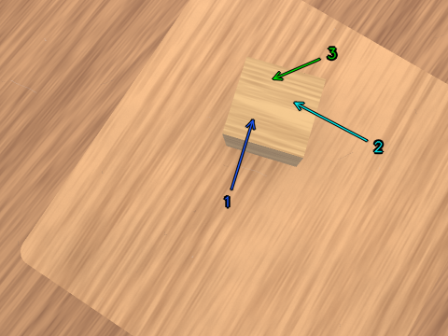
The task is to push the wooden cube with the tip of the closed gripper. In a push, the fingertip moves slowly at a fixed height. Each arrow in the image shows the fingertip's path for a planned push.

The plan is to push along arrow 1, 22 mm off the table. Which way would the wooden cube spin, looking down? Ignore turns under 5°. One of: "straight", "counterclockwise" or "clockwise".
clockwise
